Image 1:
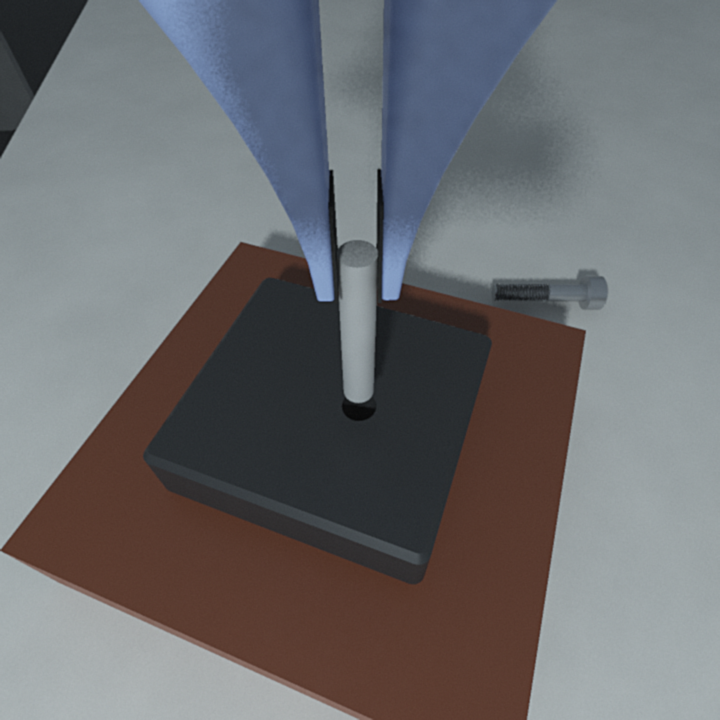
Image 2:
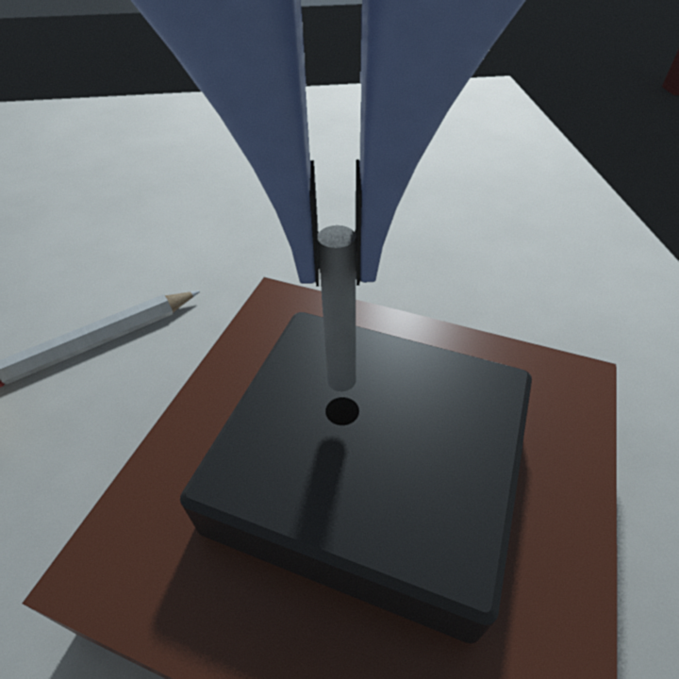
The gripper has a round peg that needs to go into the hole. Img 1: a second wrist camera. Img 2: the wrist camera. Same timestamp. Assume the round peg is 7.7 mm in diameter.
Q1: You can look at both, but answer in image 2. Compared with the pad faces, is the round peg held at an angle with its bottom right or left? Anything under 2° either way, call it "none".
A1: none

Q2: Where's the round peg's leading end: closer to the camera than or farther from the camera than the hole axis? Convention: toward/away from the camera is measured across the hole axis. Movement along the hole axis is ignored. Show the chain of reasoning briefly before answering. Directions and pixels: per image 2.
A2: Image 2: bottom at (341, 380), hole at (342, 411)
Image 1: bottom at (358, 390), hole at (359, 406)
Let g be the gap along the axis, d the offset away from image 2's camera, and s the offset to the right in image 2
s ≈ 0.0 mm
In image 2 it looks 8.2 mm out along the axis: 0.56 g + 0.83 d = 8.2
In image 1 it looks 4.1 mm out along the axis: 0.53 g - 0.85 d + 0.01 s = 4.1
Solving: g = 11.3 mm, d = 2.2 mm
Answer: farther

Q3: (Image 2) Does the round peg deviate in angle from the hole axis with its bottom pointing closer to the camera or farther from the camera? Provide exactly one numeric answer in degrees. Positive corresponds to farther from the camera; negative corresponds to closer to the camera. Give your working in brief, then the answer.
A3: If it were straight, the round peg would be seen about 38° from end-on
It's seen about 38° from end-on
Its back end leans 38 - 38 = 0°
Answer: 0
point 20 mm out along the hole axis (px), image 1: (357, 363)
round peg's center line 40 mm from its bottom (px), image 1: (357, 277)
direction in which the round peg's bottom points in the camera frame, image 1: [0.00, 0.60, 0.80]
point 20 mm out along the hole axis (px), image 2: (341, 365)
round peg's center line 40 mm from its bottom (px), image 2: (337, 261)
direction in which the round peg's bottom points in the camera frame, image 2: [0.02, 0.68, 0.73]
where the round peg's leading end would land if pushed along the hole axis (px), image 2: (342, 404)
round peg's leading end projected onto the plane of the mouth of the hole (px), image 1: (359, 412)
